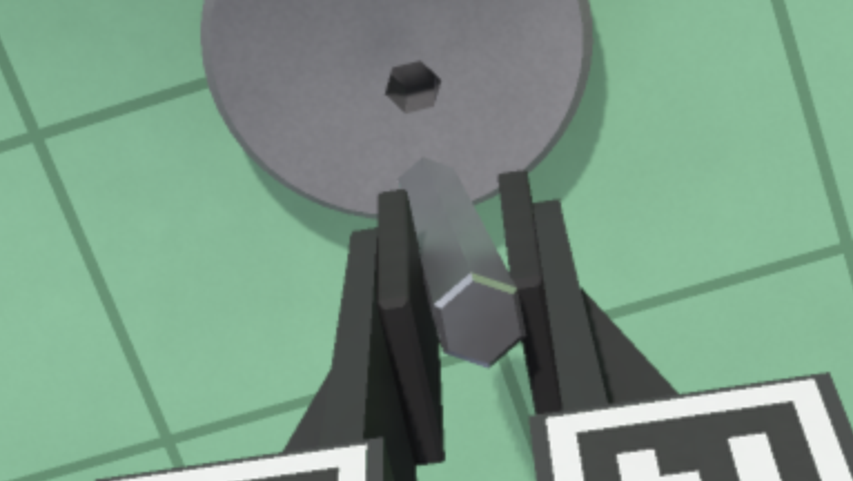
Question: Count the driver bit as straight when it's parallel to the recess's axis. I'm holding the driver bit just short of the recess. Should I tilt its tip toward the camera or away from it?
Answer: Toward the camera.
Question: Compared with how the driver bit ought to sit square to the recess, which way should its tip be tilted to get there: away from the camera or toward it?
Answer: Toward it
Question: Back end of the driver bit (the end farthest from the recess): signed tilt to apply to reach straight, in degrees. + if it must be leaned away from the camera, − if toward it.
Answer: 16°
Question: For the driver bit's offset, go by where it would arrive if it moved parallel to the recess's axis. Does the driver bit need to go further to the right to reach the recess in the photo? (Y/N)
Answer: N
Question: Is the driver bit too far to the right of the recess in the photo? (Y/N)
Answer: Y
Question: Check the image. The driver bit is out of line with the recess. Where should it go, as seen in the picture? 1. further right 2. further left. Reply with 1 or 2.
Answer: 2
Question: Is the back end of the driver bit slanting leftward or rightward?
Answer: It slants rightward.
